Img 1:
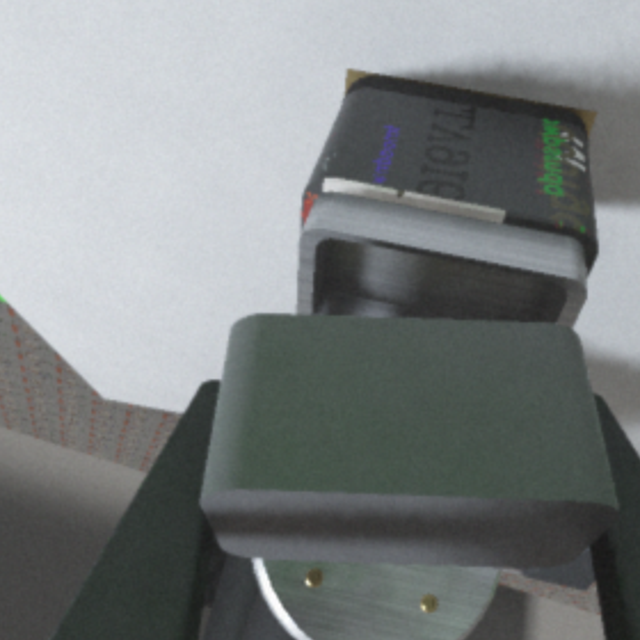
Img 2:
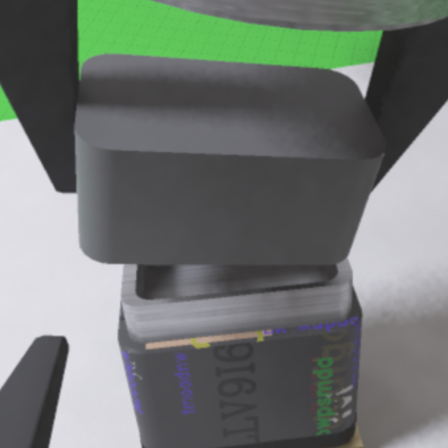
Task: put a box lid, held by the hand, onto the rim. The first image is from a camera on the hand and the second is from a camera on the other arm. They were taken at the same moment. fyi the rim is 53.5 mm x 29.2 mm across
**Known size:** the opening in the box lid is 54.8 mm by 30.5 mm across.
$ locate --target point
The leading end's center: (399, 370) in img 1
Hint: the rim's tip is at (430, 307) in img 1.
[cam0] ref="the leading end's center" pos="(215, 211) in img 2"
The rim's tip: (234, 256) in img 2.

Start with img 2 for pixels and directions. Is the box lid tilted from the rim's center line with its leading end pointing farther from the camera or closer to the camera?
farther
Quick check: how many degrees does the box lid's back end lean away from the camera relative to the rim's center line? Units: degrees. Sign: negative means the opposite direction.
-7.7
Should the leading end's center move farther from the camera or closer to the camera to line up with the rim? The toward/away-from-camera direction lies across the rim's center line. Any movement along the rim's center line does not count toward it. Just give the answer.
farther
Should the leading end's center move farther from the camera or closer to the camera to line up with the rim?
farther
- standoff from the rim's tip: 1.49 cm
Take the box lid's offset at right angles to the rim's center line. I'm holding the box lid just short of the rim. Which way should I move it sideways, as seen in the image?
Right.
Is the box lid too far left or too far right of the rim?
left
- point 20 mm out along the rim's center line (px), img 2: (228, 185)
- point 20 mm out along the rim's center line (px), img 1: (417, 390)
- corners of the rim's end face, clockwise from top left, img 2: (126, 232), (330, 212), (357, 283), (119, 308)
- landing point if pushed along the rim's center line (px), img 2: (220, 262)
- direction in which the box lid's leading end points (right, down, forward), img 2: [-0.16, 0.75, 0.65]
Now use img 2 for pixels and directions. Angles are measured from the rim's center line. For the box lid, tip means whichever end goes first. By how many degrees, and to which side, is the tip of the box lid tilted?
10.7° to the left
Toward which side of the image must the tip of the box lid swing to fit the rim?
Right
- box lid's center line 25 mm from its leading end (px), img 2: (229, 117)
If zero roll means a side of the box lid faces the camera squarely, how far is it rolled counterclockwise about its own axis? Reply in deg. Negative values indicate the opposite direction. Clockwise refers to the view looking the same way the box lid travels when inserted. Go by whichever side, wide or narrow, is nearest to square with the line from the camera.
11.3
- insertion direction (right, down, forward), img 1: [0.20, -0.66, 0.72]
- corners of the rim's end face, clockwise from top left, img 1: (299, 223), (594, 282), (547, 381), (295, 328)
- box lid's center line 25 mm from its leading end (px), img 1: (402, 511)
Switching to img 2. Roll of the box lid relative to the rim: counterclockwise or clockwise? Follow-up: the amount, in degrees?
counterclockwise, 2.5°
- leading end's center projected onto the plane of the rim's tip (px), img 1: (411, 310)
